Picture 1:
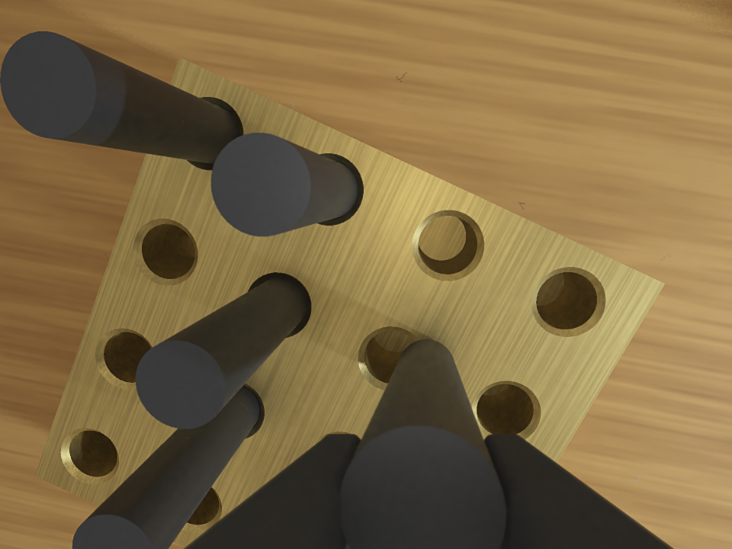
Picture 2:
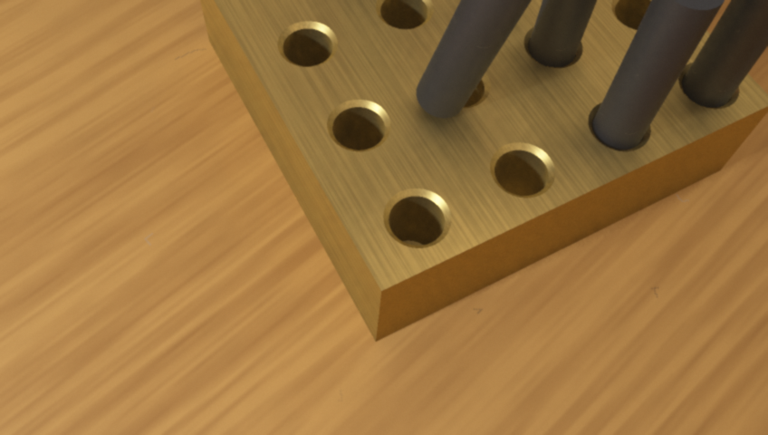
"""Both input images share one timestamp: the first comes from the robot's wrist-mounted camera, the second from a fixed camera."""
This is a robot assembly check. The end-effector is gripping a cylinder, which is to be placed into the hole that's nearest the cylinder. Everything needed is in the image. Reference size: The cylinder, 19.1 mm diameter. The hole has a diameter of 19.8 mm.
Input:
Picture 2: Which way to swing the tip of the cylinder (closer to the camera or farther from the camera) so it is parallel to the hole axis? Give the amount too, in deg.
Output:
Closer, 3°
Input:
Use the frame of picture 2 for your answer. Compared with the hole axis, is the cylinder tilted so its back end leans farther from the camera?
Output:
No
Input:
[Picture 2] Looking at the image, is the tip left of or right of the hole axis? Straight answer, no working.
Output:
Left
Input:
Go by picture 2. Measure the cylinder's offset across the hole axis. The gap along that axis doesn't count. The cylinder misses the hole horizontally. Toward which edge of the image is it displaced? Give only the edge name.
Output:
left
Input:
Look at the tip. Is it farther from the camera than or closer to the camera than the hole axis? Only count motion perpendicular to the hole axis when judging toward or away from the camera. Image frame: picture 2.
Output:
Closer
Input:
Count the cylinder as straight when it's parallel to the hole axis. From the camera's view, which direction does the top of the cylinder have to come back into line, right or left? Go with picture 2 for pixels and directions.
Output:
Left
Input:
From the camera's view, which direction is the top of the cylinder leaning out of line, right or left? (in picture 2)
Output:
Right
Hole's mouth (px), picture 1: (391, 359)
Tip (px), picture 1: (426, 367)
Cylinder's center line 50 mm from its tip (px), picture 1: (425, 399)
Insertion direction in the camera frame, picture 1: [0.09, -0.17, 0.98]
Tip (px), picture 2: (440, 96)
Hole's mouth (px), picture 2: (459, 83)
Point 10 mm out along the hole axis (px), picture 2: (463, 66)
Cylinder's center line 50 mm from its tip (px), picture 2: (487, 13)
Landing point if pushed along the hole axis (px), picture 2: (439, 101)
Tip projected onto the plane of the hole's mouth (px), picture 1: (426, 363)
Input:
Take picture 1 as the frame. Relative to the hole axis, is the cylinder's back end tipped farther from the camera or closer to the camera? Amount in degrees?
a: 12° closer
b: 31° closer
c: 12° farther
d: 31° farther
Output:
a
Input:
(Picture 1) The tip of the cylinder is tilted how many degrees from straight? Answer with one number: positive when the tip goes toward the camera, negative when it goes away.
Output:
-12°
